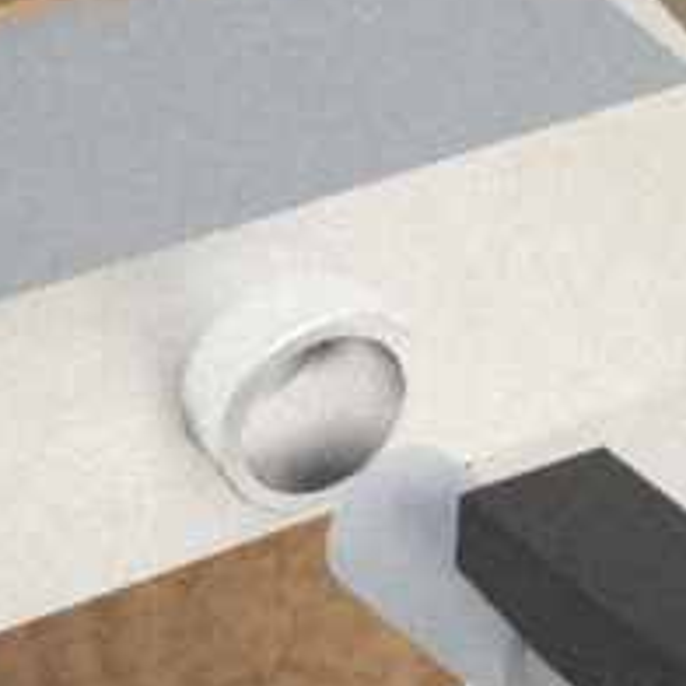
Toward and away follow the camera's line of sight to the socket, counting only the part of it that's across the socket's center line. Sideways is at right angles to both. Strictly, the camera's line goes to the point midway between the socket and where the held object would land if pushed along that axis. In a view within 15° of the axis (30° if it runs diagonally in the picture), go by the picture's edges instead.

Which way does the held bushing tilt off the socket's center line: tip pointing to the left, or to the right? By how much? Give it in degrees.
Left, 8°
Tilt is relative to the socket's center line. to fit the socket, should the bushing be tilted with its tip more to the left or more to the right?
right
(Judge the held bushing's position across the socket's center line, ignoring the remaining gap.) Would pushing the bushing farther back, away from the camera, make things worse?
Yes
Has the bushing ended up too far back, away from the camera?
Yes
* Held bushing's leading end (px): (392, 517)
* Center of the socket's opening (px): (324, 415)
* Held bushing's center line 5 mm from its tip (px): (425, 542)
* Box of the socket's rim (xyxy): [242, 335, 405, 494]
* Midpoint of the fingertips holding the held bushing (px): (523, 612)
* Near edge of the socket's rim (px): (279, 366)
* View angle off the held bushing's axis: 52°
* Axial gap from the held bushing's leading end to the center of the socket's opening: 9.5 mm
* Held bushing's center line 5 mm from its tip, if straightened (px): (418, 545)
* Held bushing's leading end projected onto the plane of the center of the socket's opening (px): (343, 464)
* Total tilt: 9°
